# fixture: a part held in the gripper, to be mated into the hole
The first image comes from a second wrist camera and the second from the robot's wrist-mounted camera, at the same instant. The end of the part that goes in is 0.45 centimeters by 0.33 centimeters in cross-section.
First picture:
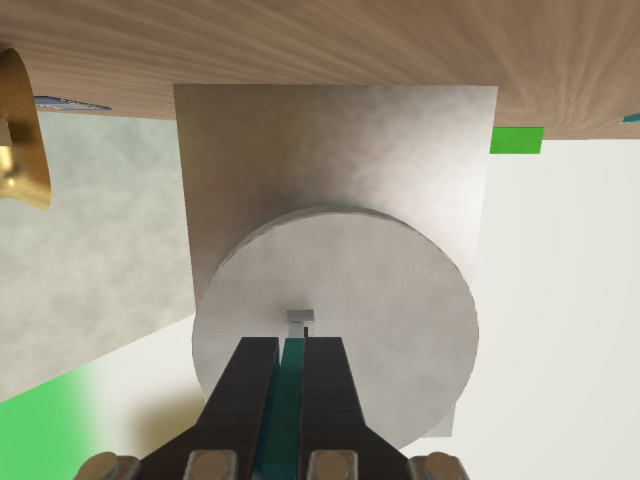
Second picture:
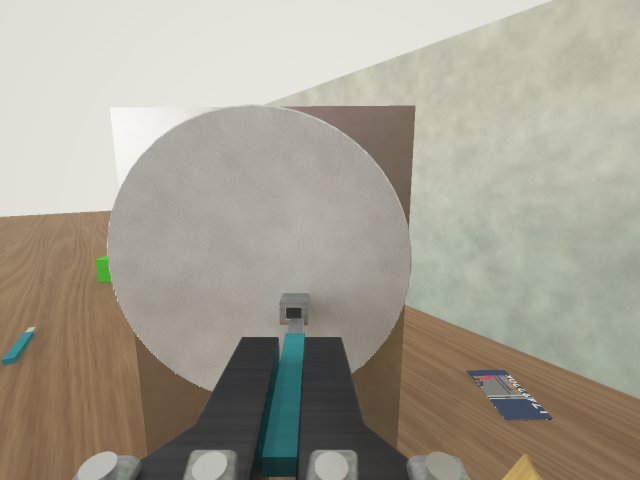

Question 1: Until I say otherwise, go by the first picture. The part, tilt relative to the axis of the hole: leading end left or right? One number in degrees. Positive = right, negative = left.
2

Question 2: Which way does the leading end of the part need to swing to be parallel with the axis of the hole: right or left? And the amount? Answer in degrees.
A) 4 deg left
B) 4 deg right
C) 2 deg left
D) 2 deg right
C

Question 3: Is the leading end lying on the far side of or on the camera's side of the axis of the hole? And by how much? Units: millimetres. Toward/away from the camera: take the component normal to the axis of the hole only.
2.6 mm to the camera's side

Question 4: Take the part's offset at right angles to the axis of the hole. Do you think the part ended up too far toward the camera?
Yes

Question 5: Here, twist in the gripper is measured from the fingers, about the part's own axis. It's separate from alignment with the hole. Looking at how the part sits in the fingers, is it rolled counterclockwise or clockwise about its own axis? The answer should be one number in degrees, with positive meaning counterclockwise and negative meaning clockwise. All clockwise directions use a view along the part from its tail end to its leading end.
0

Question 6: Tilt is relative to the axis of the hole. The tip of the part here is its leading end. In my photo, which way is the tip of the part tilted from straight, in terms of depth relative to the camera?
Away from the camera

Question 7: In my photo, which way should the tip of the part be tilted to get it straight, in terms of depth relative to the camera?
Toward the camera

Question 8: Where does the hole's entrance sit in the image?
[300, 332]

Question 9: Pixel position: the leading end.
[296, 327]

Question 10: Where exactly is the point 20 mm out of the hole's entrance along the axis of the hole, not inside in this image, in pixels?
[300, 372]

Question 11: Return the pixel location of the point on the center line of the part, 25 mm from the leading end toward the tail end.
[291, 376]

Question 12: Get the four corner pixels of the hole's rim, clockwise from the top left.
[292, 327], [308, 327], [308, 337], [293, 337]

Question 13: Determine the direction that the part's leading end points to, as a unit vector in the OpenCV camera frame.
[0.00, -0.22, 0.98]

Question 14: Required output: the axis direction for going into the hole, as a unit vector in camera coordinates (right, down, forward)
[-0.04, -0.26, 0.97]

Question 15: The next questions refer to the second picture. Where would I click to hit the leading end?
[296, 322]

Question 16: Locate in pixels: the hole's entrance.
[293, 313]

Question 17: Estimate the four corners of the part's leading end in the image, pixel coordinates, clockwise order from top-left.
[289, 318], [303, 318], [303, 327], [290, 327]

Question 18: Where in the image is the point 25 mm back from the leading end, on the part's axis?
[291, 370]

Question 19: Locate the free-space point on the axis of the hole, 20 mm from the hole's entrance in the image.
[286, 345]

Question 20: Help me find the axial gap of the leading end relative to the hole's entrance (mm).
1.2

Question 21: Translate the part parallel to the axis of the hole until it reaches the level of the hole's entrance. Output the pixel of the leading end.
[297, 321]

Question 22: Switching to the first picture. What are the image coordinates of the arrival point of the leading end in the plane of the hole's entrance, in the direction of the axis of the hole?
[297, 325]

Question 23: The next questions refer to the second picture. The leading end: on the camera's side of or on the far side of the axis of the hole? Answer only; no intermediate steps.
Far side

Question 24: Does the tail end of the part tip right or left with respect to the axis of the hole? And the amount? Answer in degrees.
2 deg right

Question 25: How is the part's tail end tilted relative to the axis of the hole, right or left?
Right
